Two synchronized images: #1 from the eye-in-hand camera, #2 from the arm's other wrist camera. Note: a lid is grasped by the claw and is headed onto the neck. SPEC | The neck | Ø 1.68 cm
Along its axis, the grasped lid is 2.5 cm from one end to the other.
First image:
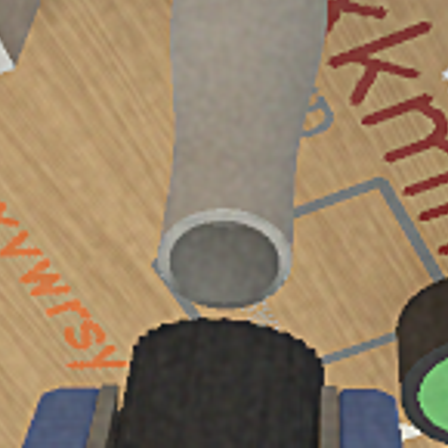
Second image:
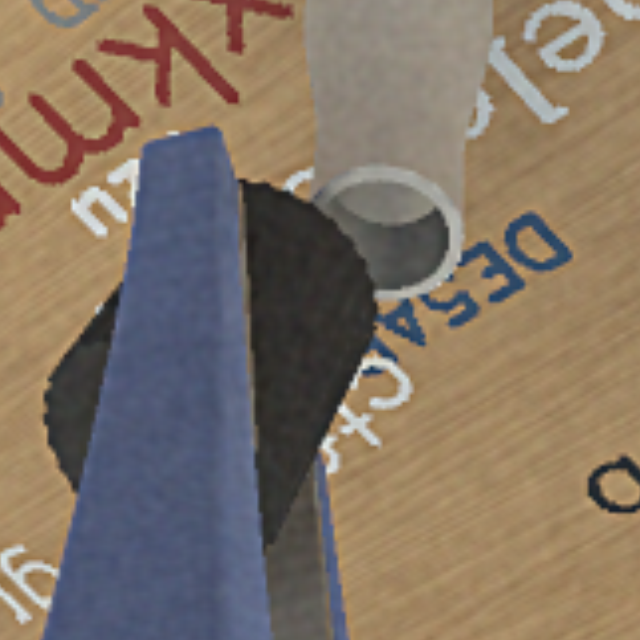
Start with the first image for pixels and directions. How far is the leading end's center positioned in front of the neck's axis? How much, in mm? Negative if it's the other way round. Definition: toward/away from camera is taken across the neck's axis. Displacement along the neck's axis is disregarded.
-12.2
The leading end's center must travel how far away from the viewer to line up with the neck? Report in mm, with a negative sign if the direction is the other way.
-12.2
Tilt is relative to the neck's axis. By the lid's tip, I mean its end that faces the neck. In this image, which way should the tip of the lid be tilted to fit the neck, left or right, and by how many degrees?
Left, 2 degrees
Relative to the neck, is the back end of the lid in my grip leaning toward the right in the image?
No
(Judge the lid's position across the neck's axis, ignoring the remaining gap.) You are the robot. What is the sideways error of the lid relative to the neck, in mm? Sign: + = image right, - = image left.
+1.7 mm
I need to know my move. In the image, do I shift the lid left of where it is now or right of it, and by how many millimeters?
Left of it, 1.7 mm
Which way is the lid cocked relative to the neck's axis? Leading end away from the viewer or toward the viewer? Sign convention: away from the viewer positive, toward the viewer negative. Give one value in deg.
-15
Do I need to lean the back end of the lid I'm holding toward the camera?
Yes.
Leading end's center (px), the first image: (228, 362)
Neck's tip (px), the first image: (224, 262)
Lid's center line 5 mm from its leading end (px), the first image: (222, 407)
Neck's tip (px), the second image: (383, 235)
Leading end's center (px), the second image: (268, 280)
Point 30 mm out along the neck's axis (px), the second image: (368, 459)
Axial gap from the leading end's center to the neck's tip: 3.9 mm
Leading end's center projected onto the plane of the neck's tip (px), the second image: (273, 256)
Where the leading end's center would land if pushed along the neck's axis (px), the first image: (231, 333)
